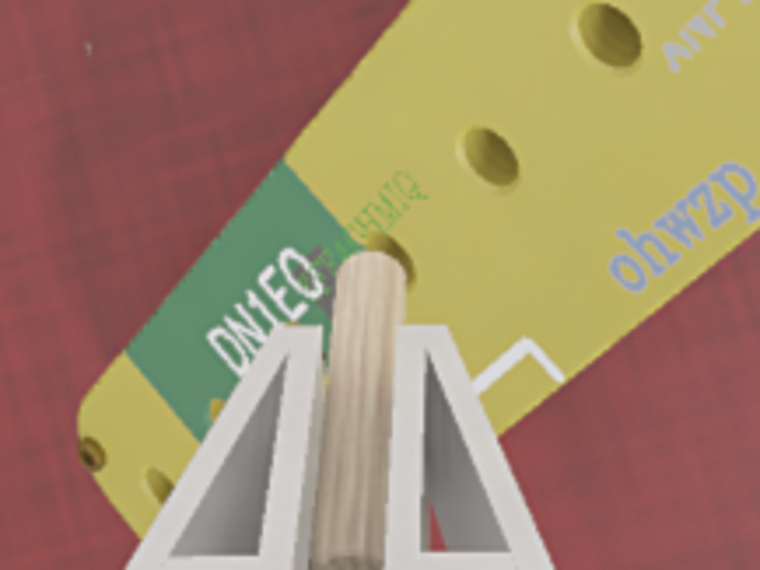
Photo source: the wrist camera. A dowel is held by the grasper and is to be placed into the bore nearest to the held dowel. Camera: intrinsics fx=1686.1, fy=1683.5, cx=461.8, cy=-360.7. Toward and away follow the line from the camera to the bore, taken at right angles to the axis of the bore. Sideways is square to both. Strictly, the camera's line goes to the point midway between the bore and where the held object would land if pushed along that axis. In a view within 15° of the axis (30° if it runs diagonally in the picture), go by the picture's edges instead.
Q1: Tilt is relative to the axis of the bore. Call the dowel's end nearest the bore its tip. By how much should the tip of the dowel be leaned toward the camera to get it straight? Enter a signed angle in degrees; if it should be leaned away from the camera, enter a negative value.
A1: 25°
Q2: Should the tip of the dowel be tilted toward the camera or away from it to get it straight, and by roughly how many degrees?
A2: Toward the camera, 25°
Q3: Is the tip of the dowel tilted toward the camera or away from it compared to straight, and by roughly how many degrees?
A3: Away from the camera, 25°
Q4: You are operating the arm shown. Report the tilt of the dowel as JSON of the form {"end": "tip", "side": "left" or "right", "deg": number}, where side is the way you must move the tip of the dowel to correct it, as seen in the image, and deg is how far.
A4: {"end": "tip", "side": "right", "deg": 25}
